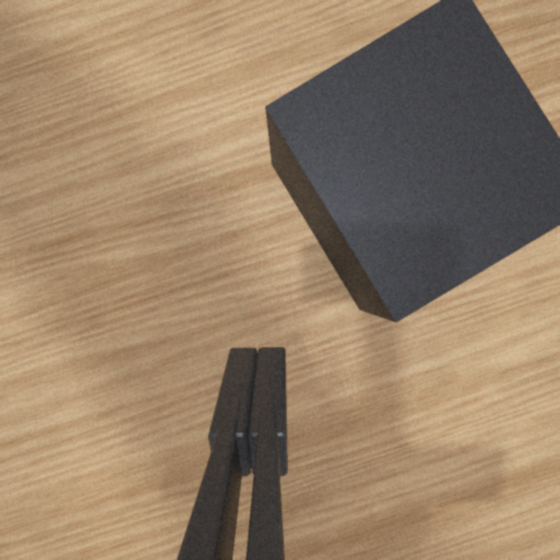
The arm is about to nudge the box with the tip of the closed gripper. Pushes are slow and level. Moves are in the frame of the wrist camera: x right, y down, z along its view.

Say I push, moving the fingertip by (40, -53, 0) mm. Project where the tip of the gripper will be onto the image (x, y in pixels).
(368, 220)

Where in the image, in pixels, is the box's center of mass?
(401, 179)

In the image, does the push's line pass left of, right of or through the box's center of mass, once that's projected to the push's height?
Through it

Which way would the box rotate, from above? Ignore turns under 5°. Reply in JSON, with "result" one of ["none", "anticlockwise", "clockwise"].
{"result": "none"}
